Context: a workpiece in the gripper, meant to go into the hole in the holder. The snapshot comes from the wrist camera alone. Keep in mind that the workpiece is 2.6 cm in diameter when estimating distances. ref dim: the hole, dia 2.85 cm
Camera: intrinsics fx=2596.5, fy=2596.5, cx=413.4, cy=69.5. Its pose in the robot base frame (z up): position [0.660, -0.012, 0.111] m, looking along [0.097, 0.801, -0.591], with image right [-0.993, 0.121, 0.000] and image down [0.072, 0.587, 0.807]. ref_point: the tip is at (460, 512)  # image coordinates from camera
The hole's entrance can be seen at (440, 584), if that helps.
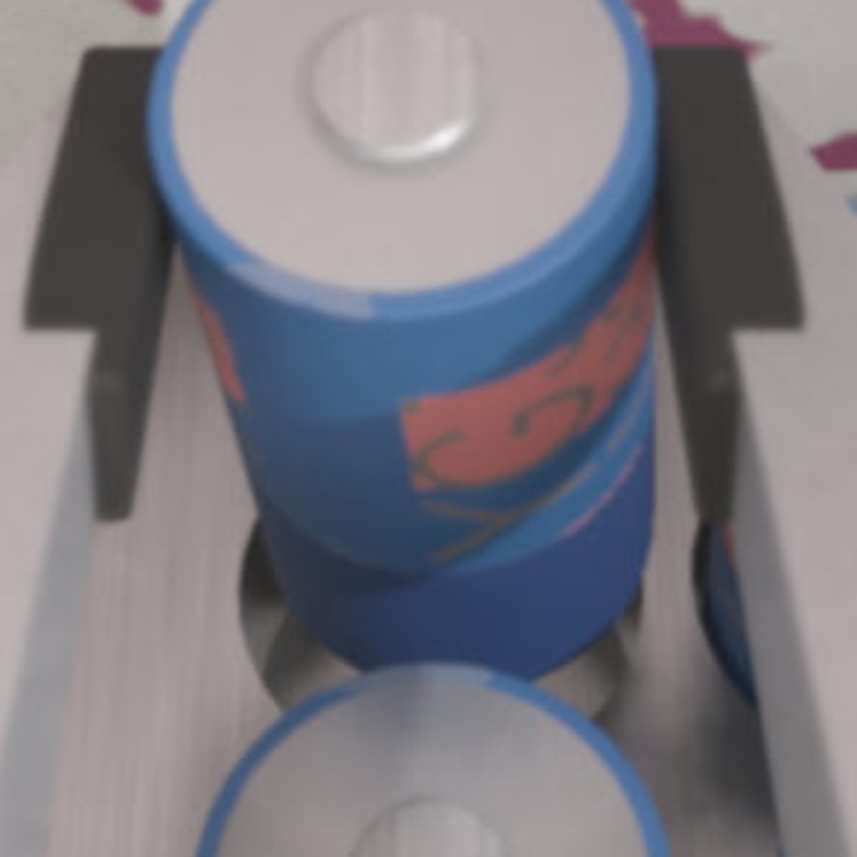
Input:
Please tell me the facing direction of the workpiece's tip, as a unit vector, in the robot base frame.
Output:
[0.04, 1.00, -0.02]
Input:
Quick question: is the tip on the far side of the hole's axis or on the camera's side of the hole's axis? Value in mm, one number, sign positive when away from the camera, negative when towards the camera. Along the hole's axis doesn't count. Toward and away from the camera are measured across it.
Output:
+0.2
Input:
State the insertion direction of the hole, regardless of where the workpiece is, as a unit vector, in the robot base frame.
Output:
[0.09, 1.00, 0.00]
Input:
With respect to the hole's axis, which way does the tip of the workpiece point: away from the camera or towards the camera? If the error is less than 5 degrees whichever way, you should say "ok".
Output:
ok
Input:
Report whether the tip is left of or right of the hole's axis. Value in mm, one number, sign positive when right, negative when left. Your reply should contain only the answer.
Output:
+1.6
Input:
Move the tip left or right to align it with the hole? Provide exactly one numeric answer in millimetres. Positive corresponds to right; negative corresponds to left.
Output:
-1.6
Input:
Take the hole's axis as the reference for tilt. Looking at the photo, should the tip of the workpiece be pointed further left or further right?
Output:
It should be pointed further left.
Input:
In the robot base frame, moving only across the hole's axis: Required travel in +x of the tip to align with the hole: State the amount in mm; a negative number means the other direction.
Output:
+1.6
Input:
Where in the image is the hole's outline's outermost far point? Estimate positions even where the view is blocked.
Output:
(433, 405)
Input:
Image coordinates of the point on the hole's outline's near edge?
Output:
(448, 781)
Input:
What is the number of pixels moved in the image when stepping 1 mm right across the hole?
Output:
14.3
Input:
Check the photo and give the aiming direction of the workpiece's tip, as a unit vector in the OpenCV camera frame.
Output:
[0.08, 0.57, 0.82]
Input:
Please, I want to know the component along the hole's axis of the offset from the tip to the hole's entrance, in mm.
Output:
10.6 mm
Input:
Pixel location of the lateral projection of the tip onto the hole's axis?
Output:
(436, 516)
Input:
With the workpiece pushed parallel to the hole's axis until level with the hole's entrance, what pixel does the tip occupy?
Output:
(462, 581)
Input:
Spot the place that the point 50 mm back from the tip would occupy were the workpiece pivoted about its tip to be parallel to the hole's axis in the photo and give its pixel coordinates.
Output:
(444, 71)
